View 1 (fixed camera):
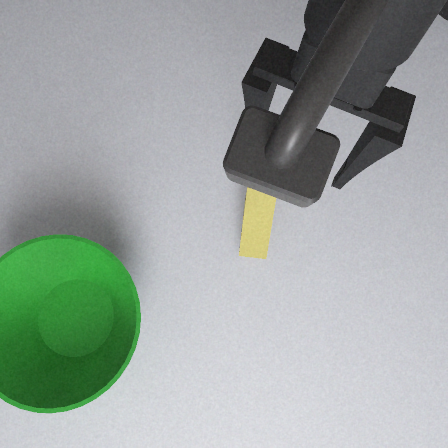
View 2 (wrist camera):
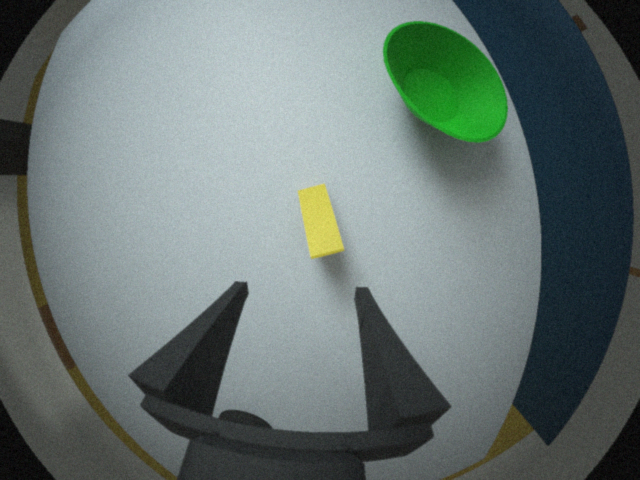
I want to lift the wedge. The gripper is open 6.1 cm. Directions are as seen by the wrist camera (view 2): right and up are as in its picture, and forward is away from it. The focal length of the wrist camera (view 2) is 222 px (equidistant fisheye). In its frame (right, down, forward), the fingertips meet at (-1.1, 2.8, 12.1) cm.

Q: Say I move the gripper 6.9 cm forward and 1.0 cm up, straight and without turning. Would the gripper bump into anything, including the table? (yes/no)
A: no

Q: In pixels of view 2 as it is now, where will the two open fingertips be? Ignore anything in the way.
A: (273, 259) and (343, 262)

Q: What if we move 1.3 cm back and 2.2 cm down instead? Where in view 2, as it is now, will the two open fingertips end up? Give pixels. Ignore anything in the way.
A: (243, 331) and (357, 338)

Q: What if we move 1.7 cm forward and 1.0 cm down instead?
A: (256, 296) and (350, 301)

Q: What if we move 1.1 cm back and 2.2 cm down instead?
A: (244, 330) and (356, 336)
